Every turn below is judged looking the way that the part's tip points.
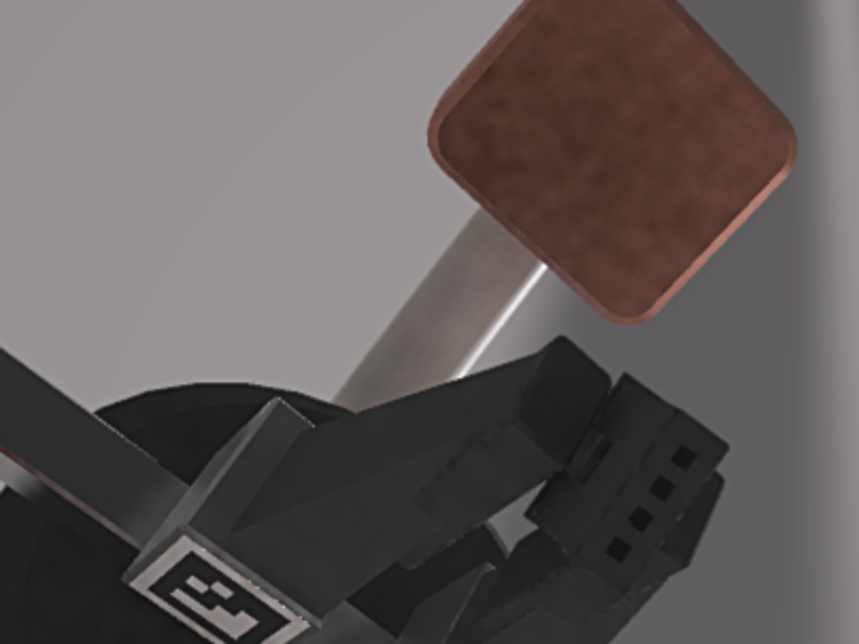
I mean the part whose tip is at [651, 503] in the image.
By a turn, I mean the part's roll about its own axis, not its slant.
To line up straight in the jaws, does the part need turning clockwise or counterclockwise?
counterclockwise
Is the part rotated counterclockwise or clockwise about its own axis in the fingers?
clockwise
